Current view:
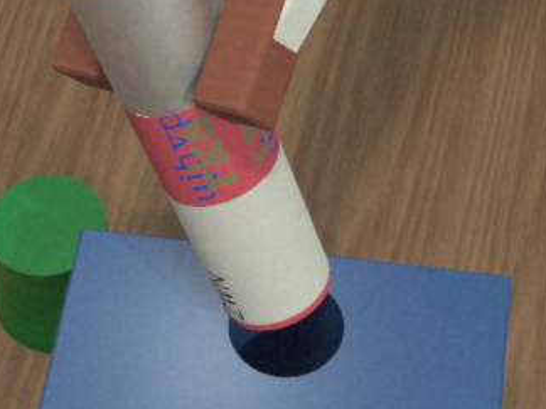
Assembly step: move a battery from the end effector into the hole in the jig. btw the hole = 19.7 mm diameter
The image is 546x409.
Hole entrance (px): [286, 326]
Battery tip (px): [277, 288]
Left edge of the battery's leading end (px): [224, 300]
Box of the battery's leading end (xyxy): [224, 247, 332, 331]
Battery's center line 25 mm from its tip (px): [226, 175]
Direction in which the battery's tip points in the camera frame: [0.33, 0.57, 0.75]
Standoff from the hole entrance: 11.5 mm
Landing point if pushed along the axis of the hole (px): [277, 324]
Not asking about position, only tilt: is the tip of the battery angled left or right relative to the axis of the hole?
Right
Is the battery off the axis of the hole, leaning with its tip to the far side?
No
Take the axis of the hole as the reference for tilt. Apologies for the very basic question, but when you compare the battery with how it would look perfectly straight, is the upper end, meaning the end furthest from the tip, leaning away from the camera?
Yes
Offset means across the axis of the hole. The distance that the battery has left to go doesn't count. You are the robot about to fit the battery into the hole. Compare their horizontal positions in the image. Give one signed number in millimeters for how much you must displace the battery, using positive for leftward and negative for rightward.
-1.5 mm
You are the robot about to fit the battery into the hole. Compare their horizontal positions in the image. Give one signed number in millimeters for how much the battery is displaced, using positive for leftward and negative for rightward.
+1.5 mm
